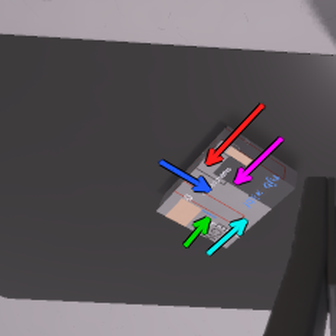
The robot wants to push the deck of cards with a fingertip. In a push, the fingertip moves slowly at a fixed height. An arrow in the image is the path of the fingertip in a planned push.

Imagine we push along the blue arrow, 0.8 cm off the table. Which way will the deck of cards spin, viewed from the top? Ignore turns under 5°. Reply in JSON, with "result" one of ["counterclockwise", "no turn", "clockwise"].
{"result": "counterclockwise"}
